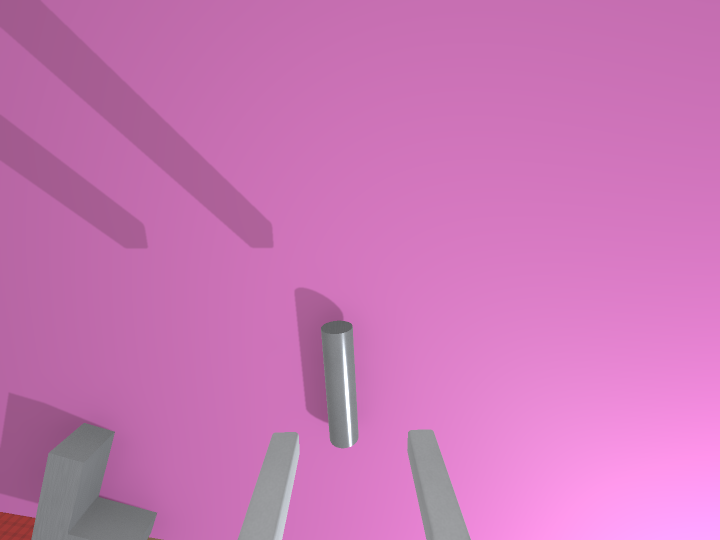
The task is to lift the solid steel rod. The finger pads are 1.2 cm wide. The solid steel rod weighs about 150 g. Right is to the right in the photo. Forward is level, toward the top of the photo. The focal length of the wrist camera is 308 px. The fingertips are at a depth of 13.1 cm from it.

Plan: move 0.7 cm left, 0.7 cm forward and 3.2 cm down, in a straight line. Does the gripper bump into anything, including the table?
No.

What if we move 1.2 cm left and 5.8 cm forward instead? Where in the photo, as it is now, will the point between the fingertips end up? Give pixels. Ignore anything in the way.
(321, 313)

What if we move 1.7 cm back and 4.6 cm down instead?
(353, 405)

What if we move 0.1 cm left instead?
(350, 441)

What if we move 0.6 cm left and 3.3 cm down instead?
(342, 392)

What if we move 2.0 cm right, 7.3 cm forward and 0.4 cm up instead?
(408, 279)

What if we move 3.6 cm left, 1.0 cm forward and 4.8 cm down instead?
(290, 361)

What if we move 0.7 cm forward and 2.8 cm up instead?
(353, 489)

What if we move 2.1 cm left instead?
(305, 443)
